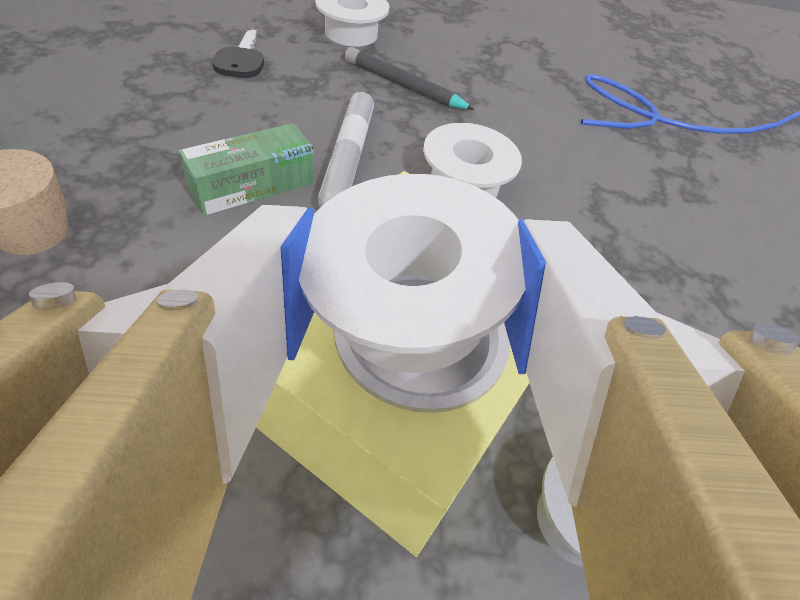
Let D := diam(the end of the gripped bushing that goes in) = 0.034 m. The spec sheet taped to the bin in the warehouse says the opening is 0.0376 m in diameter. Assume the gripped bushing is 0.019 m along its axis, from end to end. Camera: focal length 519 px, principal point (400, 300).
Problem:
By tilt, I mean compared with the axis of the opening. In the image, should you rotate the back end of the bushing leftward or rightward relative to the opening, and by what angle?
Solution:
Rightward, 7°
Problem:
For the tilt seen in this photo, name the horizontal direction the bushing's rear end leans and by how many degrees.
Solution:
Left, 7°
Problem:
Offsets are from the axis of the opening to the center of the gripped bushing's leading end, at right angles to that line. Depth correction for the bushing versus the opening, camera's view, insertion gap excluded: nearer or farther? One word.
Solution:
farther
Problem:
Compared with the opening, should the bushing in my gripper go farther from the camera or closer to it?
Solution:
It should go farther from the camera.
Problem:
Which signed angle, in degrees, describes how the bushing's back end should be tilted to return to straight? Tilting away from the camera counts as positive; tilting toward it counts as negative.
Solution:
+2°
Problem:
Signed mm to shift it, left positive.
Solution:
-4 mm
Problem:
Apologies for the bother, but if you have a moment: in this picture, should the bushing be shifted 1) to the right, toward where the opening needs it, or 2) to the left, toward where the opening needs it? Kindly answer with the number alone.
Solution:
1
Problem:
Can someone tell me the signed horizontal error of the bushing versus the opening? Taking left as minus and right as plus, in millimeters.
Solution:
-4 mm
